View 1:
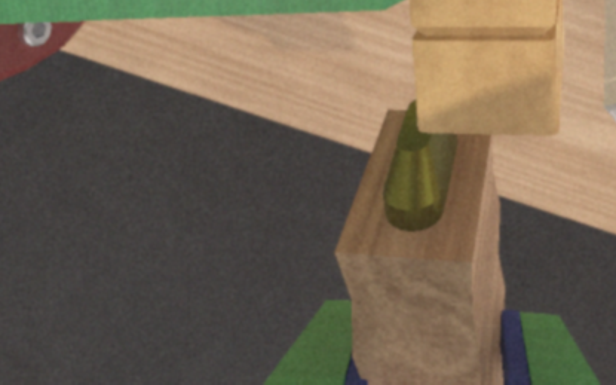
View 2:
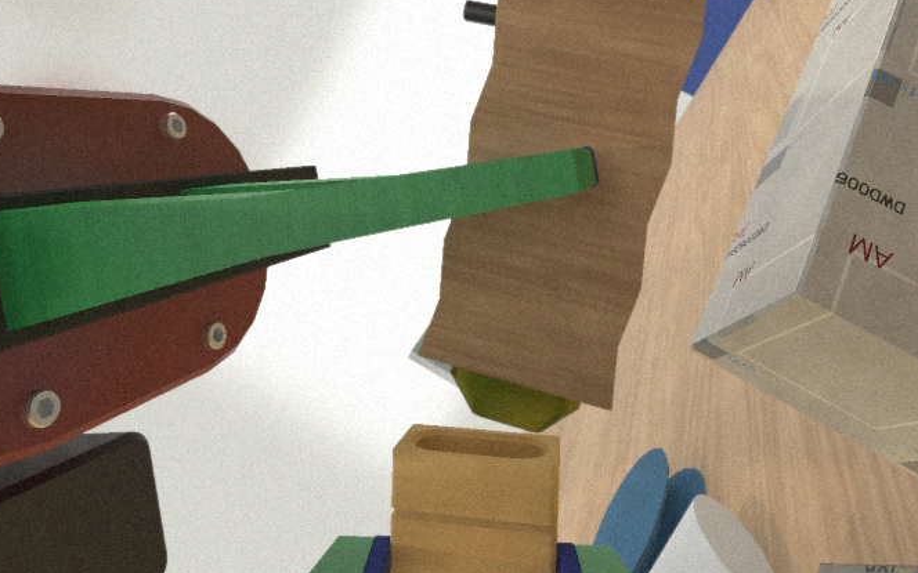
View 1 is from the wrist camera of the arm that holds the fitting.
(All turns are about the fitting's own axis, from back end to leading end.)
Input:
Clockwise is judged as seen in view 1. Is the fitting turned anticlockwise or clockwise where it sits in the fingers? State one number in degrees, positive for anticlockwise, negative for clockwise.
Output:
-7

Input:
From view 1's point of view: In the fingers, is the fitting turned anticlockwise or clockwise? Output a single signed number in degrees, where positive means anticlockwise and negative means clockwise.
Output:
-7

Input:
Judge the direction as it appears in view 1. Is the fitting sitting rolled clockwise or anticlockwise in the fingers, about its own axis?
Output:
clockwise
